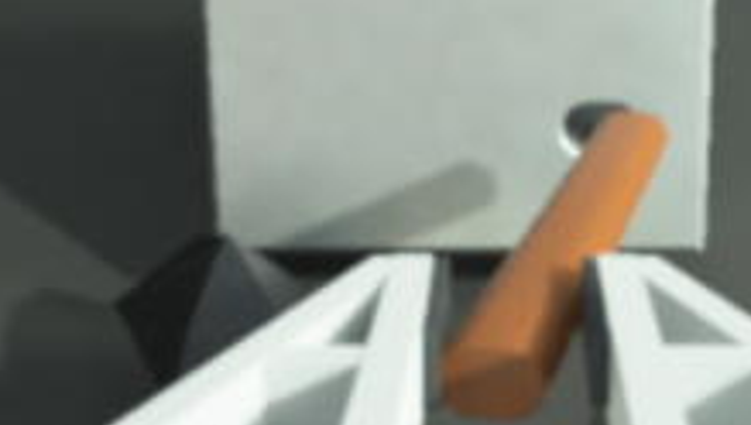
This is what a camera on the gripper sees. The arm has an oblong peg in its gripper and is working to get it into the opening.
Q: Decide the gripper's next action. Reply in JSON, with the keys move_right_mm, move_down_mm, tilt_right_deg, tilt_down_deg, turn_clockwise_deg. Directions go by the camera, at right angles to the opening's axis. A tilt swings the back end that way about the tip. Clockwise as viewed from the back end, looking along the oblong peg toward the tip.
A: {"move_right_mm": -3.1, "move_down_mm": 2.5, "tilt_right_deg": 13, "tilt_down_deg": 0, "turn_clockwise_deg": 1}
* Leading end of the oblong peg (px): (633, 135)
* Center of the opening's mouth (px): (599, 129)
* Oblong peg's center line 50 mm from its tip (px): (543, 289)
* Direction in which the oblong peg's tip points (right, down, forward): [0.22, -0.26, 0.94]
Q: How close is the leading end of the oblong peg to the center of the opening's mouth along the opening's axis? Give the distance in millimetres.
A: Can't tell exactly from nearly end-on: probably 7 to 26 mm. A side view would settle it.
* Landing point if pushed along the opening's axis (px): (625, 109)
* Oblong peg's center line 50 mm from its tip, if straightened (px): (683, 294)
